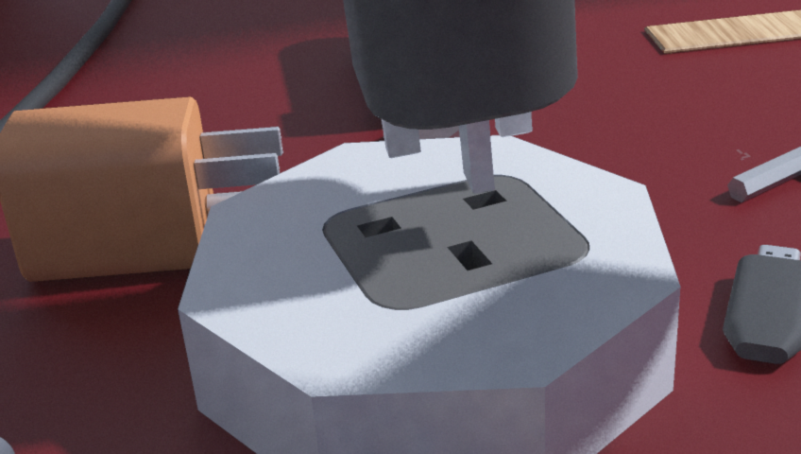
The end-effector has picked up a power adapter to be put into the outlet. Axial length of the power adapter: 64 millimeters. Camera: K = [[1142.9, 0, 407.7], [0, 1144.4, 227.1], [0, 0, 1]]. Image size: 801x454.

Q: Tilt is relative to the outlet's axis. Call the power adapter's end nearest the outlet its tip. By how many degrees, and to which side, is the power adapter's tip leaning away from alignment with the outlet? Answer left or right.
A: 3 degrees, right
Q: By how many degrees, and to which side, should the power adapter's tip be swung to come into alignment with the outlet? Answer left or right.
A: 3 degrees, left
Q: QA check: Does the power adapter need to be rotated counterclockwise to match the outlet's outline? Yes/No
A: Yes
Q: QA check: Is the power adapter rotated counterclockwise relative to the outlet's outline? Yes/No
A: No
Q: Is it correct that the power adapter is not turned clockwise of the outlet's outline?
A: No
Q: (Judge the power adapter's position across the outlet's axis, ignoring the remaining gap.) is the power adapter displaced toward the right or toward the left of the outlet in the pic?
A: toward the right
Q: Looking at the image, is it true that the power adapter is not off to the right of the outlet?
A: No
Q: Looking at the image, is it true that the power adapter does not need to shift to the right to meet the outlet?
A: Yes
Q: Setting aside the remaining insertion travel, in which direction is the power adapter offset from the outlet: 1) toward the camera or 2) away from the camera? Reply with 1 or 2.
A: 2
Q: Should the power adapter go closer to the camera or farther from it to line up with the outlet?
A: Closer
